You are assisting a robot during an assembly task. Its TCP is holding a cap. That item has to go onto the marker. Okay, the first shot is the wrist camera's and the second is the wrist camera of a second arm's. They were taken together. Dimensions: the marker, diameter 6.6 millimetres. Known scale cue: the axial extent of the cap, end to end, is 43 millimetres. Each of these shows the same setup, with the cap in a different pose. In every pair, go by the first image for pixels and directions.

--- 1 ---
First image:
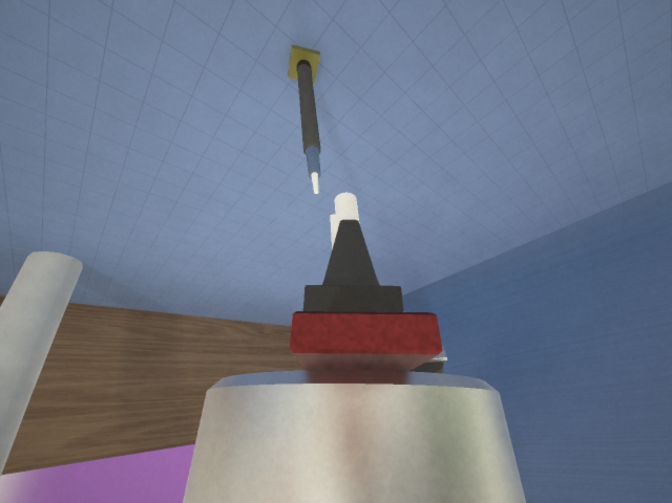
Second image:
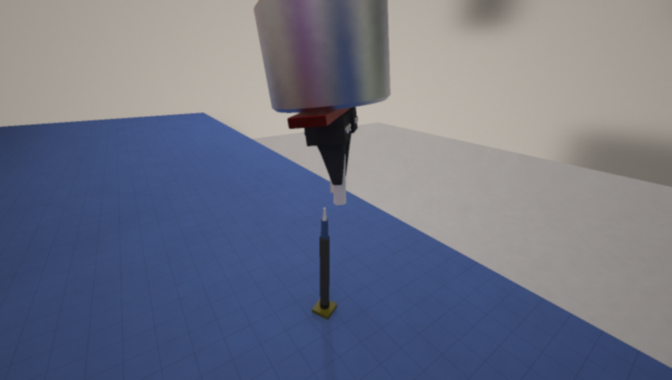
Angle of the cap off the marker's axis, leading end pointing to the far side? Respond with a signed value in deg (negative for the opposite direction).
3

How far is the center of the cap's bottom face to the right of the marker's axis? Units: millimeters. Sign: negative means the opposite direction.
12.6
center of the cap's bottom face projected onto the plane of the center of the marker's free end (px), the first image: (343, 189)

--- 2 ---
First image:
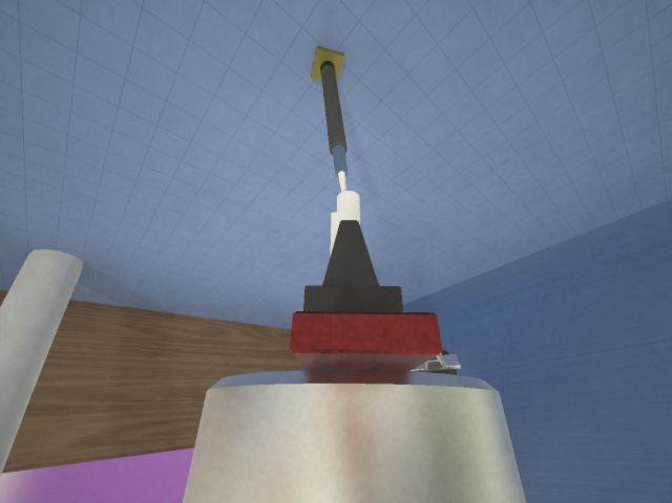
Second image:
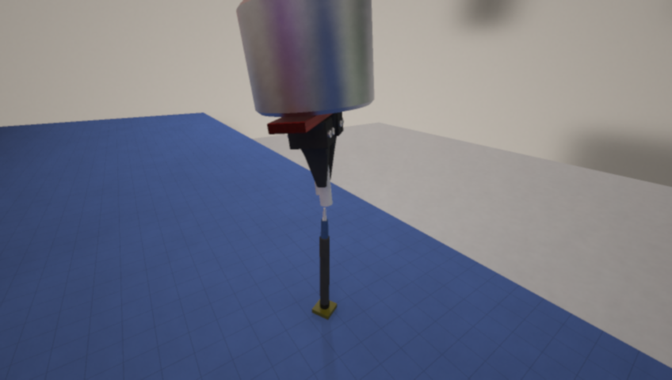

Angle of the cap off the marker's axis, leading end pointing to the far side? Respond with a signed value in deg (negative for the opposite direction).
0

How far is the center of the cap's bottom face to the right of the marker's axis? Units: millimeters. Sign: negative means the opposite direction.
1.5
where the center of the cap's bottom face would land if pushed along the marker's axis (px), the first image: (347, 191)

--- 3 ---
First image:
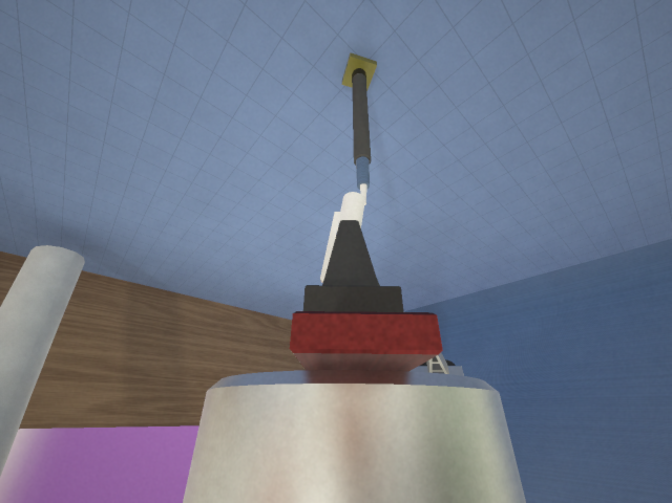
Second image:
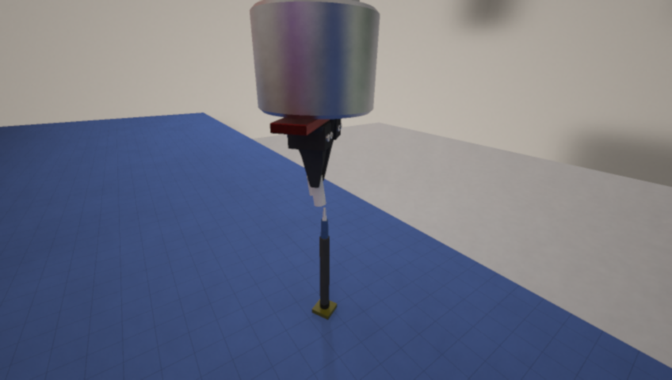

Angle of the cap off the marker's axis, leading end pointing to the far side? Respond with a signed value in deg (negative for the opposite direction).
2

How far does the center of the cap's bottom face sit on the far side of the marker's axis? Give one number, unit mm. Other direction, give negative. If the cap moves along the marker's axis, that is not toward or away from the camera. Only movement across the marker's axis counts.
-4.6

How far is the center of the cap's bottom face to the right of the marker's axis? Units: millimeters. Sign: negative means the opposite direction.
-4.4
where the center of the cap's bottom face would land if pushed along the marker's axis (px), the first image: (354, 197)

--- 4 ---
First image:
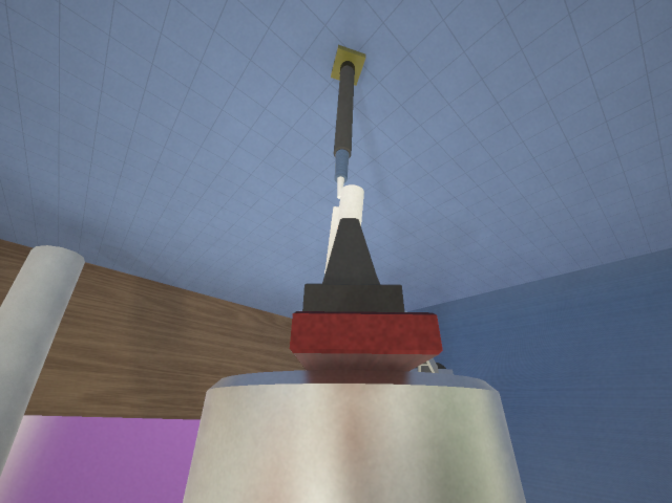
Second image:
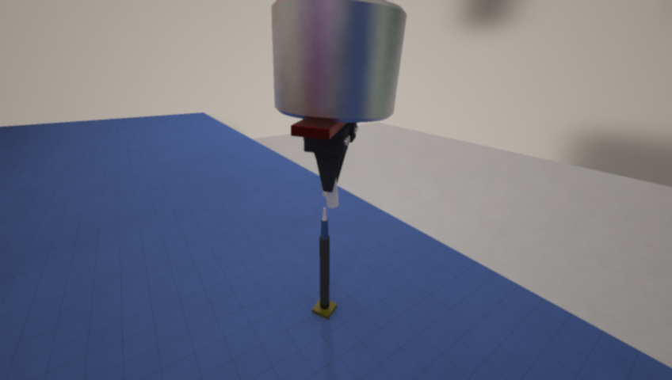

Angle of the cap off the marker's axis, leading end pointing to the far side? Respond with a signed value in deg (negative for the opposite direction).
-10

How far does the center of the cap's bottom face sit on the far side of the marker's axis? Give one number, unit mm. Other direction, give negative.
-5.7

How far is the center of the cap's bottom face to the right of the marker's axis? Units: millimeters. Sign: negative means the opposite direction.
5.5
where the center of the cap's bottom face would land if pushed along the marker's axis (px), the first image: (352, 189)

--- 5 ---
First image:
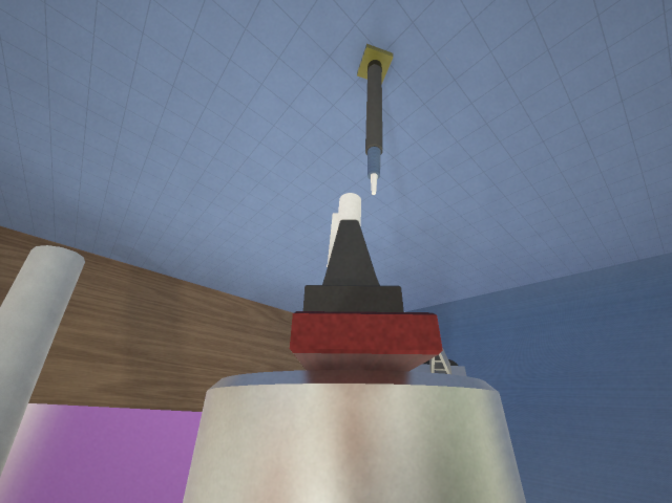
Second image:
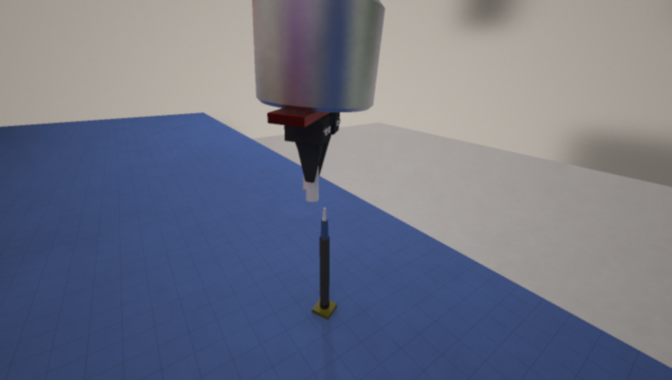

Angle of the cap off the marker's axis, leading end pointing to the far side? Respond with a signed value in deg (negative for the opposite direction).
4

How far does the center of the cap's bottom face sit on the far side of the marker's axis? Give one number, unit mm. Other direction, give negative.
-1.6

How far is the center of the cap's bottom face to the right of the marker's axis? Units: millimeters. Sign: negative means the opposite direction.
-10.4
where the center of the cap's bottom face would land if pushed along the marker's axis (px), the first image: (351, 190)
